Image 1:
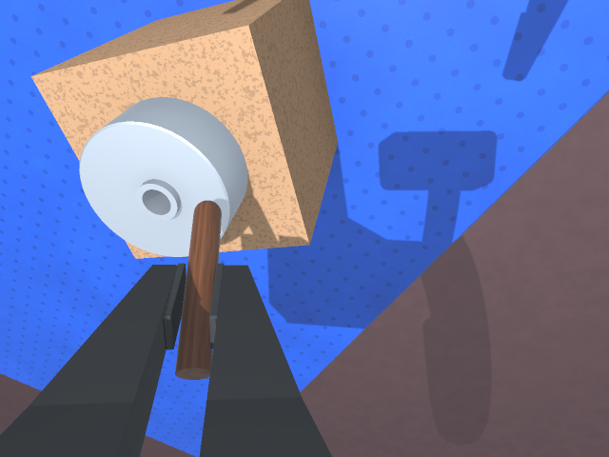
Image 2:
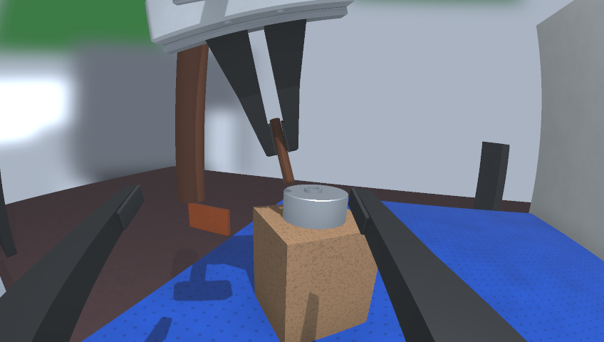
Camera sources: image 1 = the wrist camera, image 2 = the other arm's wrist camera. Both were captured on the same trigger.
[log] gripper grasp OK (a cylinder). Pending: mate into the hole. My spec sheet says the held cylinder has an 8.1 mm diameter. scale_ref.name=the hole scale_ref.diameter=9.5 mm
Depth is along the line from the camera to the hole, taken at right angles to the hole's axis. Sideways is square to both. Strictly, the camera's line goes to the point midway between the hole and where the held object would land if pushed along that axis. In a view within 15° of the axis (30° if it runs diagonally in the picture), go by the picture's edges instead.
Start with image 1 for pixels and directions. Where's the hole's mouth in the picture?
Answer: (156, 202)

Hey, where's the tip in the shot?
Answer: (208, 203)

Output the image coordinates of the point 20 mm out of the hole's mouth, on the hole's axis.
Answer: (125, 240)

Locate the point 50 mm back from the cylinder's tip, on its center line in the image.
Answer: (193, 367)

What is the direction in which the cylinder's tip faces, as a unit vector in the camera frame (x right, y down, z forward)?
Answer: [-0.06, -0.80, 0.59]

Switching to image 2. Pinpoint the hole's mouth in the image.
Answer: (313, 188)

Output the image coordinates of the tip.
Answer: (290, 185)

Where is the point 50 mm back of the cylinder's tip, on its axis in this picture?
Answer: (275, 121)

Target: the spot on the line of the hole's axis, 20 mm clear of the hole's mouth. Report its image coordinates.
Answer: (314, 162)

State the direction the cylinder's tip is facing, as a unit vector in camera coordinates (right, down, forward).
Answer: [0.24, 0.97, -0.07]

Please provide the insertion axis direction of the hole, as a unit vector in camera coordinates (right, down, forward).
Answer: [-0.05, 0.98, 0.17]

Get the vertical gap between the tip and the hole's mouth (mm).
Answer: 3 mm

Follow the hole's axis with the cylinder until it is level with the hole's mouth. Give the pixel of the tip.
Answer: (289, 189)

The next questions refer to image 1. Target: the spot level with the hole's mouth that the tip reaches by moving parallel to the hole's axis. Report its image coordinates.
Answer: (212, 198)

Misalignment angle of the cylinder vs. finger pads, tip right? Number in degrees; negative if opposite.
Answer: 0.0

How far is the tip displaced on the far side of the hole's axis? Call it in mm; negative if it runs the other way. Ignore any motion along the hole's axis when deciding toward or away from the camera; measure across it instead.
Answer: -15

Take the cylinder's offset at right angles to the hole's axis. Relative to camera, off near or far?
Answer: Near

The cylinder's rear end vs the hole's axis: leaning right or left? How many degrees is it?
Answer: right, 20.9°

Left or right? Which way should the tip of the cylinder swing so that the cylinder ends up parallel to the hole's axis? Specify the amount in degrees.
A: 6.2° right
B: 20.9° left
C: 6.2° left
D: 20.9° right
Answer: D

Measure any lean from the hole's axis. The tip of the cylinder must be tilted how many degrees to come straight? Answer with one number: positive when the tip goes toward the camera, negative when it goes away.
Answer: -5.0°

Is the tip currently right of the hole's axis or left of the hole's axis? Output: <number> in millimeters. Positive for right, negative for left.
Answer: 13

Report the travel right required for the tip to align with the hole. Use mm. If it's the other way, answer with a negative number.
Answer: -13

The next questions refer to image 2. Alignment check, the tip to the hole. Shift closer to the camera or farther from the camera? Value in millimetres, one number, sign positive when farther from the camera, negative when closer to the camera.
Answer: 8

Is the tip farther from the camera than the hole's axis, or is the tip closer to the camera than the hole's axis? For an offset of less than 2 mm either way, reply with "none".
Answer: closer

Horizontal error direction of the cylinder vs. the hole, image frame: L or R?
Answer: L

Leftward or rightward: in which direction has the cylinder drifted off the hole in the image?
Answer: Leftward

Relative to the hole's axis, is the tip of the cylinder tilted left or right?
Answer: right

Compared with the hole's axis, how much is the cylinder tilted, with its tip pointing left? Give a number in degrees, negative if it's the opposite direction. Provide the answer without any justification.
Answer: -16.6
